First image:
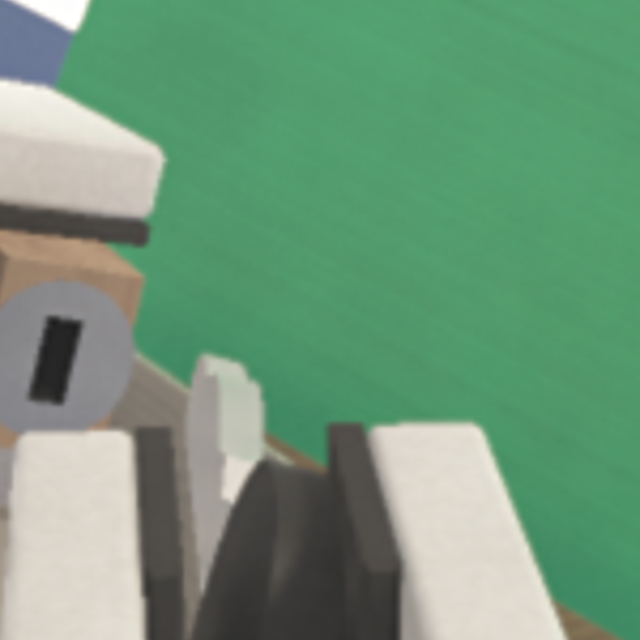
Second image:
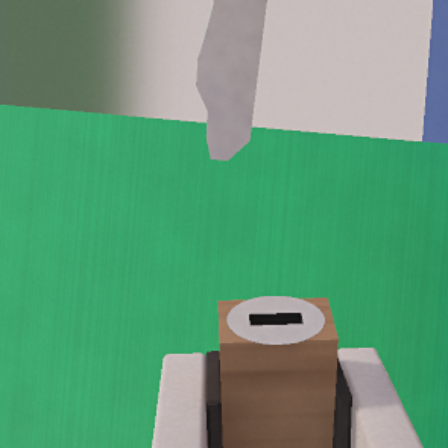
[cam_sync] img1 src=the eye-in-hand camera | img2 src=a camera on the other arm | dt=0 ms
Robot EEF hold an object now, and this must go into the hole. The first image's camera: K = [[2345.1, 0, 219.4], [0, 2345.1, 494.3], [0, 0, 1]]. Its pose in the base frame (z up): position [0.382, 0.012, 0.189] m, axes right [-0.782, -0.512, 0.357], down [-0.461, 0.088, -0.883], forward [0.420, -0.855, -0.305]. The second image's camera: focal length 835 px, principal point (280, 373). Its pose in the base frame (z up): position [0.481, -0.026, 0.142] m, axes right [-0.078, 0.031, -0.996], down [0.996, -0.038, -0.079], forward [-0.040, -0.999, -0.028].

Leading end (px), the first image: (215, 371)
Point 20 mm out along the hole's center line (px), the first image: (143, 453)
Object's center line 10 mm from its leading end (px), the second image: (226, 75)
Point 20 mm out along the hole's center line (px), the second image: (277, 167)
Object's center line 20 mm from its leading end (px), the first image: (232, 492)

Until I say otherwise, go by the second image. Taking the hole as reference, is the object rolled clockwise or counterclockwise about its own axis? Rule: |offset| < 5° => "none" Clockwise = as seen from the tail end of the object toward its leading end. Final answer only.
none
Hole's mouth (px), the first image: (55, 360)
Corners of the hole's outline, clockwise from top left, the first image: (46, 314), (84, 320), (63, 405), (26, 400)
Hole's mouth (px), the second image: (275, 319)

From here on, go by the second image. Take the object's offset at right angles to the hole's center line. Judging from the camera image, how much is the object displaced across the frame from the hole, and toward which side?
6.7 mm toward the left

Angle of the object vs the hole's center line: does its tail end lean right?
Yes

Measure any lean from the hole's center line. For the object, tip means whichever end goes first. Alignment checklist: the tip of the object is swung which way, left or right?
left
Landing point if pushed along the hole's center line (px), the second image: (224, 308)
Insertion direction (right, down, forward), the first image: [-0.36, -0.36, 0.86]

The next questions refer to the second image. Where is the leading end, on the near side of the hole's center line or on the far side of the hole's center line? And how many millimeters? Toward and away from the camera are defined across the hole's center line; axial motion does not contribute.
3.1 mm to the far side

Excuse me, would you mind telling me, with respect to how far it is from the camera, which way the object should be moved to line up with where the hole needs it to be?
Nearer the camera
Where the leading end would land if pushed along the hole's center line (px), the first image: (116, 284)

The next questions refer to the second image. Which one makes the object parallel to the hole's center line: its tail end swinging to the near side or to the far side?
Far side

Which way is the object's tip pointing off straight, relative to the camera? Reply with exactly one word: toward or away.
away
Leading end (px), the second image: (219, 152)
